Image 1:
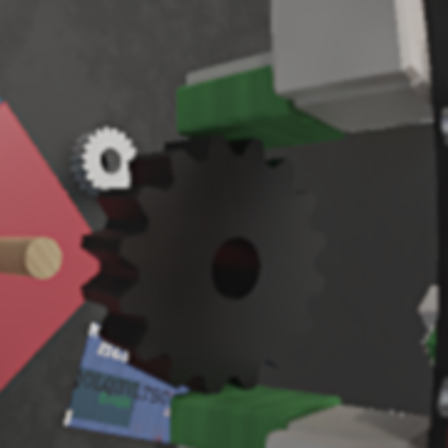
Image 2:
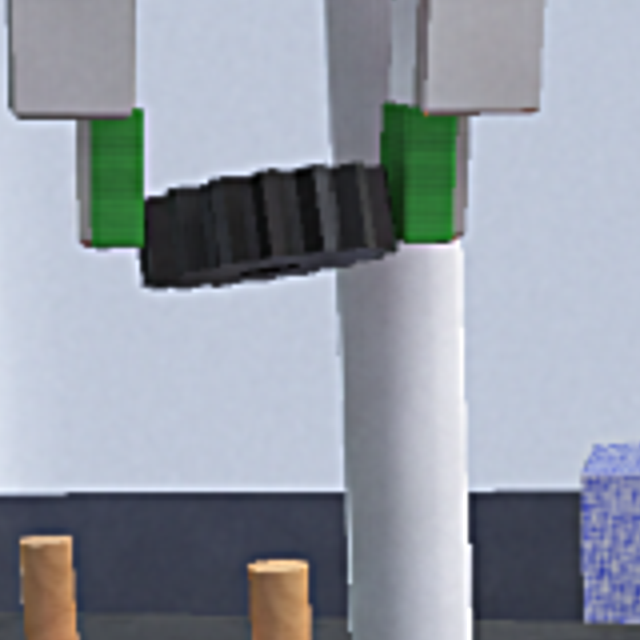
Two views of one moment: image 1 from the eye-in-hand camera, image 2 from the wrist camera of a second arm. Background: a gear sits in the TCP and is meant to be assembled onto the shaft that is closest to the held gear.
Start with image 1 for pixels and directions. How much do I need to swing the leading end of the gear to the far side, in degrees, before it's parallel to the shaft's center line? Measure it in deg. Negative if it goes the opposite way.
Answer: -8.3
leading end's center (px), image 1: [188, 261]
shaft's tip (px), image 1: [43, 258]
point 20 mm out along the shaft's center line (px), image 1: [84, 260]
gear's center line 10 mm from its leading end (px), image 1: [219, 265]
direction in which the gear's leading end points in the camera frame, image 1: [-0.51, -0.11, 0.85]
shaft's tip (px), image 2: [277, 566]
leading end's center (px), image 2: [270, 269]
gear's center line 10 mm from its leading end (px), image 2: [262, 216]
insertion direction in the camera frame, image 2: [0.06, 0.99, 0.14]
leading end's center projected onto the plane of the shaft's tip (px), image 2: [283, 566]
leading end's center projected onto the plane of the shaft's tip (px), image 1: [47, 254]
